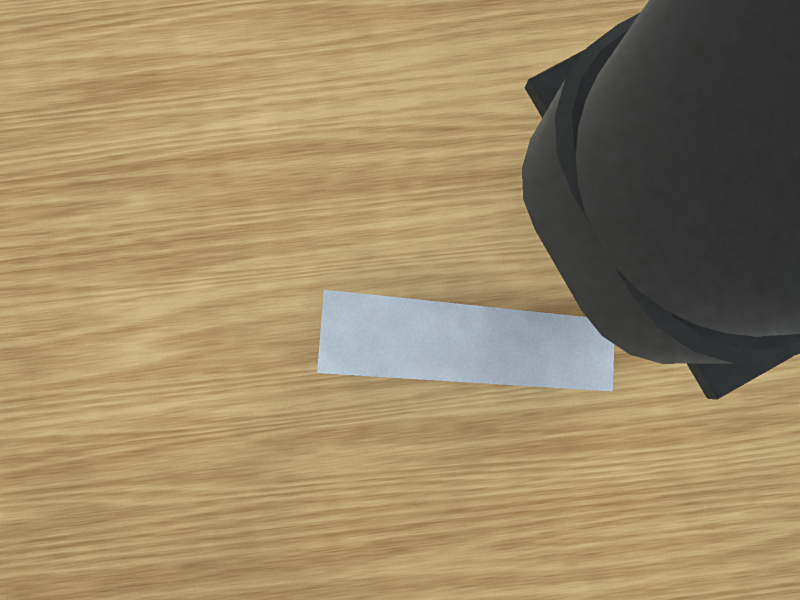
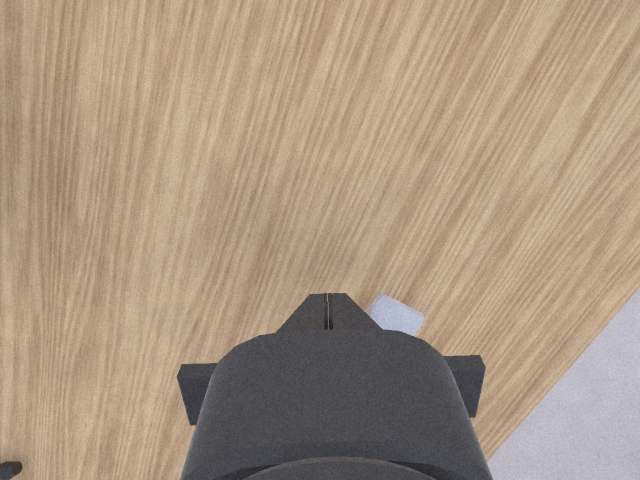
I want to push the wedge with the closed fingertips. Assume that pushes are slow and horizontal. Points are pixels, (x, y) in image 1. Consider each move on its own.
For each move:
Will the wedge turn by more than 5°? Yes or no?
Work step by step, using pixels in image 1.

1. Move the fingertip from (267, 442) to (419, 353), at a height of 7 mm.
Center of mass: (434, 342)
Looking along the push, its line passes 1 mm right of the center of mass.
The fingertip meets that side 56° from head-on, so it slides along it, and the force ends up left of the center of mass.
That turns it clockwise.
Answer: Yes

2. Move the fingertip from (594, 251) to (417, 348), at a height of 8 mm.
Center of mass: (434, 342)
Looking along the push, its line passes 1 mm right of the center of mass.
The fingertip meets that side 57° from head-on, so it slides along it, and the force ends up left of the center of mass.
That turns it clockwise.
Answer: Yes

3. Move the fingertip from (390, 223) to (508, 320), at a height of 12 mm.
Center of mass: (434, 342)
Looking along the push, its line passes 20 mm left of the center of mass.
Pushing on the left turns it clockwise.
Answer: Yes

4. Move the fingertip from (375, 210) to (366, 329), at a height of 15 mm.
Center of mass: (434, 342)
Looking along the push, its line passes 21 mm right of the center of mass.
Pushing on the right turns it counterclockwise.
Answer: Yes

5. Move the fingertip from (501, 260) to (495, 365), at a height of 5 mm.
Center of mass: (434, 342)
Looking along the push, its line passes 20 mm left of the center of mass.
Pushing on the left turns it clockwise.
Answer: Yes
